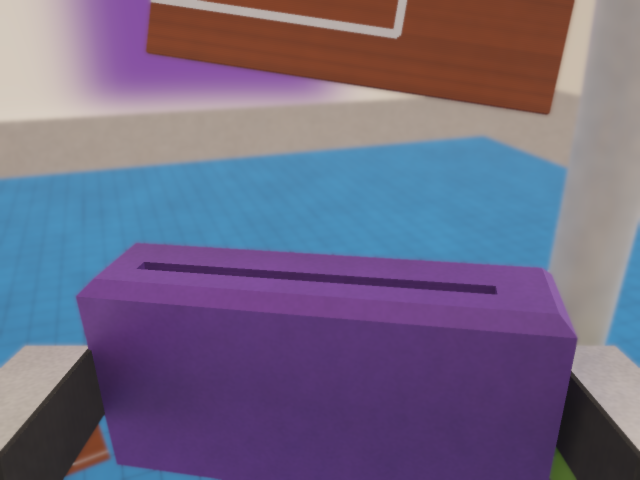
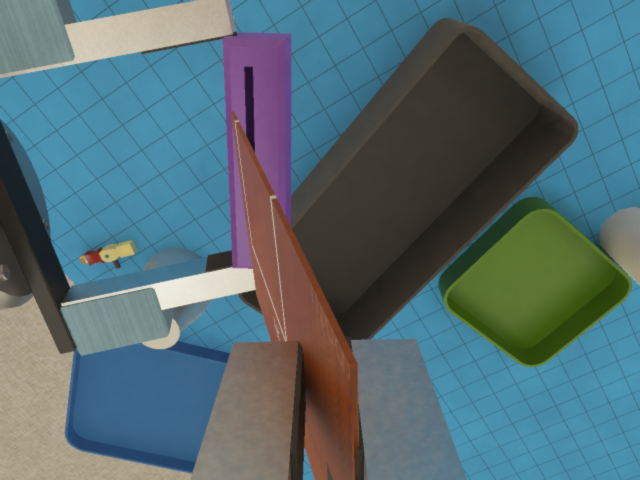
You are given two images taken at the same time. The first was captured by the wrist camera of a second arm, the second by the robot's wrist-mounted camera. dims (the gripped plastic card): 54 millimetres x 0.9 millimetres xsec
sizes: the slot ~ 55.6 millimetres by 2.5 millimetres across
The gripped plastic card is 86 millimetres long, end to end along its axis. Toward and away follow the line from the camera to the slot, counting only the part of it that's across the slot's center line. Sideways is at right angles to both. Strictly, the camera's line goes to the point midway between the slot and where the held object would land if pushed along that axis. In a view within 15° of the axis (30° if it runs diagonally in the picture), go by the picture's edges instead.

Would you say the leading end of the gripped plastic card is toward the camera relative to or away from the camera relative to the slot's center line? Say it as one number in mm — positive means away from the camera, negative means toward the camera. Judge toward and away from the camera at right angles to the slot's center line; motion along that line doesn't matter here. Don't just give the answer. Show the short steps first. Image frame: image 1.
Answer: Image 1: tip at [343, 83], slot at [307, 277]
Image 2: tip at [246, 211], slot at [251, 161]
Let g be the gap along the axis, d the offset away from image 1's camera, and s the offset to the right in image 1
s ≈ 5.8 mm
In image 1 it looks 25.3 mm out along the axis: 0.88 g + 0.47 d - 0.02 s = 25.3
In image 2 it looks 4.1 mm across the axis (right is positive): 0.82 d + 0.58 s = 4.1
Solving: g = 28.4 mm, d = 0.9 mm
Answer: 0.9

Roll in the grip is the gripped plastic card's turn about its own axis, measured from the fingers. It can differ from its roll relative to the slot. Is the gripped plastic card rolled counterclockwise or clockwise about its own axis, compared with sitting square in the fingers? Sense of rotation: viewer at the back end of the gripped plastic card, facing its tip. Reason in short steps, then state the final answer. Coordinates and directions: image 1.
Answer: Across its tip, its midline runs from [156, 55] to [537, 113]
Square in the fingers, that would run from [158, 56] to [539, 113]
So it's rolled about 2° counterclockwise
Answer: Counterclockwise

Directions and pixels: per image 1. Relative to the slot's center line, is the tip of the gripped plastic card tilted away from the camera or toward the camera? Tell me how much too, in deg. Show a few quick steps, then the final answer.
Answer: If it were straight, the gripped plastic card would be seen about 82° from end-on
It's seen about 97° from end-on
Its back end leans 97 - 82 = 15° away from the camera, so its tip points toward the camera
Answer: Toward, 15 degrees

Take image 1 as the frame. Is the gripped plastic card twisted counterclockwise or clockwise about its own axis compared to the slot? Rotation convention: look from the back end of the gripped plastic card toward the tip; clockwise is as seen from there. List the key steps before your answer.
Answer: Across its tip, its midline runs from [156, 55] to [537, 113]
Matched to the slot, that would run from [163, 58] to [543, 112]
So it's rolled about 6° counterclockwise
Answer: Counterclockwise
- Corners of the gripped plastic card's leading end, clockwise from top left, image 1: [155, 54], [538, 113], [536, 114], [157, 55]
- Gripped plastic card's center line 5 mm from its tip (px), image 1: [349, 45]
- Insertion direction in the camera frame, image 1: [0.03, 0.91, 0.41]
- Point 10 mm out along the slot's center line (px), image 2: [246, 171]
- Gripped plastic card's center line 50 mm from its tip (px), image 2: [291, 336]
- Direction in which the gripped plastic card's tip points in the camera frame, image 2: [-0.28, -0.50, 0.82]
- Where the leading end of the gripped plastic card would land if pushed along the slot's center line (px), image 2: [257, 179]
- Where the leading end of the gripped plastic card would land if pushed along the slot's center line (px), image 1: [345, 273]
